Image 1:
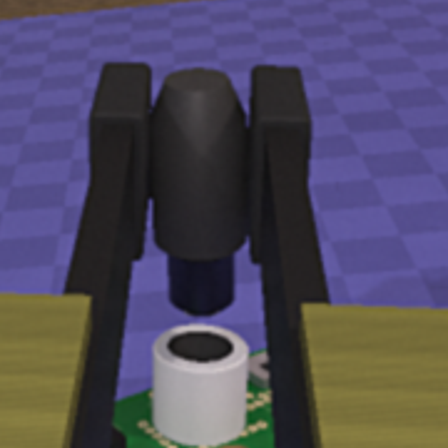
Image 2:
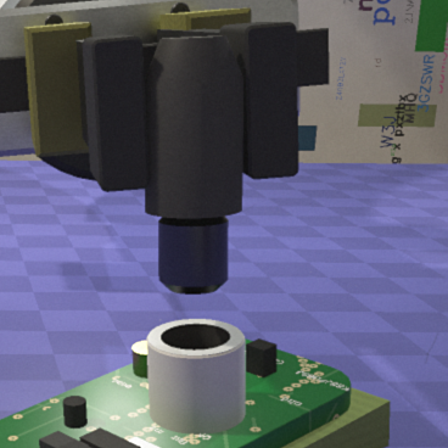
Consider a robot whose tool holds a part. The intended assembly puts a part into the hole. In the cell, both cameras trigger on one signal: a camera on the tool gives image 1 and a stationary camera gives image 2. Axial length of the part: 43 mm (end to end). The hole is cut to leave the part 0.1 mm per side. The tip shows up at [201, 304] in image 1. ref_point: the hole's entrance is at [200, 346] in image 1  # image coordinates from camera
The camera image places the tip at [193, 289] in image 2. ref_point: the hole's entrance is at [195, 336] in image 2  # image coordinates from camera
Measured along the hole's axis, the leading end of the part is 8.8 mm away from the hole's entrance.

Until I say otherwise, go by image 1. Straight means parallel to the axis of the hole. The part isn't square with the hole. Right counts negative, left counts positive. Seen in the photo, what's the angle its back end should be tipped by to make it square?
-2.3°
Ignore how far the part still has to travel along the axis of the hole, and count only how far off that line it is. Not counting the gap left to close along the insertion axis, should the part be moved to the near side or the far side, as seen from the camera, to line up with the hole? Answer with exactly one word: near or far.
far
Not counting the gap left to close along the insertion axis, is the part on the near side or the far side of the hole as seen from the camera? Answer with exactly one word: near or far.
near
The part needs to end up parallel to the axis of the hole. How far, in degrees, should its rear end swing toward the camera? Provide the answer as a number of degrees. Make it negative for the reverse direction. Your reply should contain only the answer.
-7.1
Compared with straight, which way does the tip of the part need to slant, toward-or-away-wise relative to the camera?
Toward the camera
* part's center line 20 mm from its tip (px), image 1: [199, 205]
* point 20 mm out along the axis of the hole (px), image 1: [202, 244]
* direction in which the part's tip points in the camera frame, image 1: [0.05, 0.93, 0.38]
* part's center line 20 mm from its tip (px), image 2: [193, 175]
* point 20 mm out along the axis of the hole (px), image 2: [192, 229]
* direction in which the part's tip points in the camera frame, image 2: [0.05, 0.97, 0.23]
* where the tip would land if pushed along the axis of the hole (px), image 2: [194, 334]
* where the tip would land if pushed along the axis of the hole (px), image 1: [200, 348]
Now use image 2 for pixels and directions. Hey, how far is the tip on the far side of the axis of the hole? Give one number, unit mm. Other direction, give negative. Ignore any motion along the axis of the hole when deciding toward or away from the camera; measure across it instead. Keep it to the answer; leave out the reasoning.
+0.9
